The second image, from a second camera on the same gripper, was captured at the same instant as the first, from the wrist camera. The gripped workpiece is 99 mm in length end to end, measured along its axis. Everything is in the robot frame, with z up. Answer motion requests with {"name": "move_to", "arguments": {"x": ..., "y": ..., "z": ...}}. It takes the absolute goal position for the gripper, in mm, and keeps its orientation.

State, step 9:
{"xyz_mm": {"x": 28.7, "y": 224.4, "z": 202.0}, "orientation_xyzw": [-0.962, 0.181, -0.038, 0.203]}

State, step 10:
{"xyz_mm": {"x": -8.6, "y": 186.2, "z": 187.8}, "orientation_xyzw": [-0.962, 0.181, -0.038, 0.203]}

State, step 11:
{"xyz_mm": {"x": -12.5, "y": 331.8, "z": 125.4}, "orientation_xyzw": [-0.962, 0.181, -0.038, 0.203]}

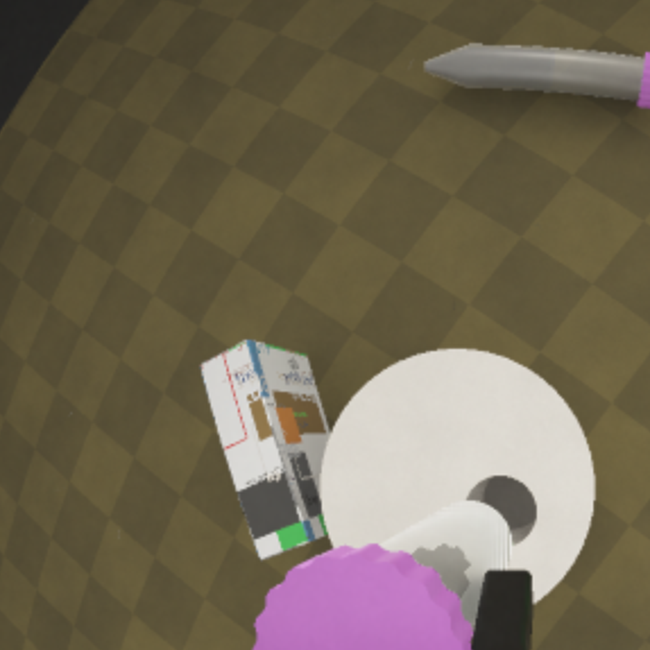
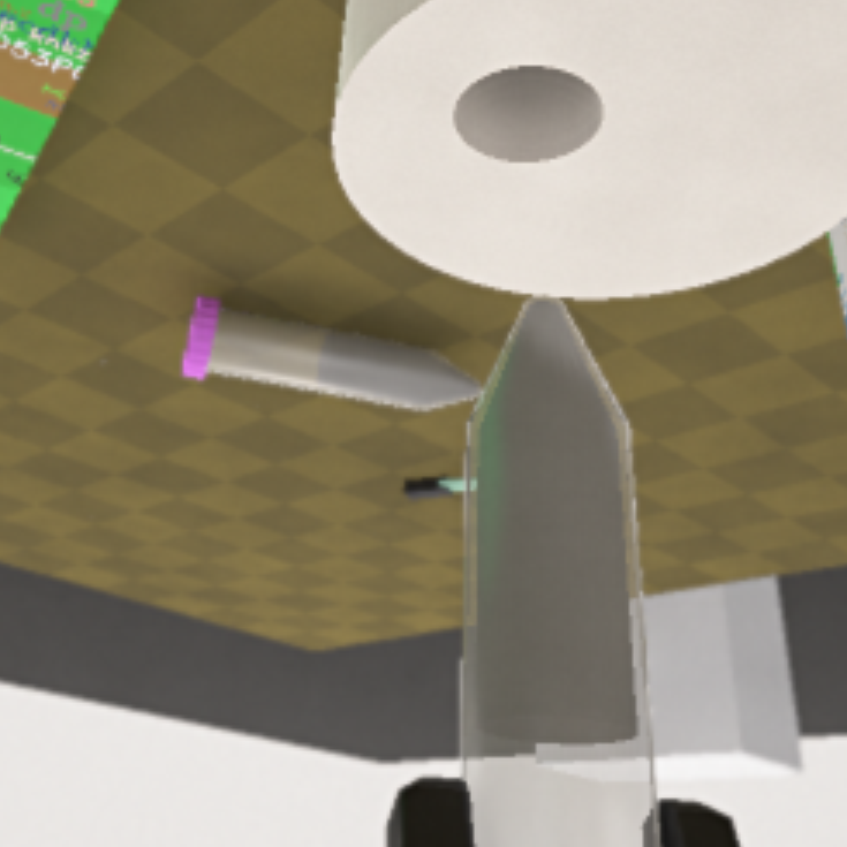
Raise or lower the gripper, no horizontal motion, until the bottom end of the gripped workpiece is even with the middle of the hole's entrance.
{"name": "move_to", "arguments": {"x": -12.5, "y": 331.8, "z": 90.7}}
